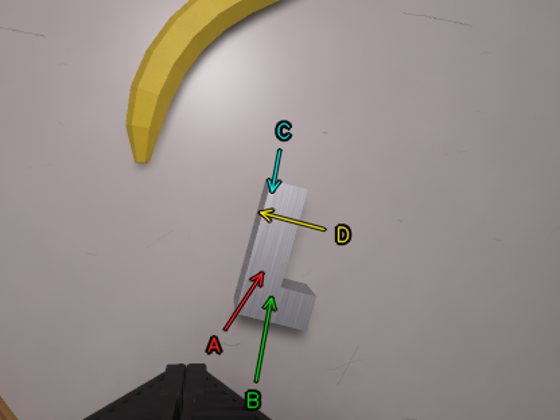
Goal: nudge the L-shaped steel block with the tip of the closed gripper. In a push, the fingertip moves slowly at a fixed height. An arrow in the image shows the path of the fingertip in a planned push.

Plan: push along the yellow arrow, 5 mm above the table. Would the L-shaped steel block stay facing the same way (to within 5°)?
No.
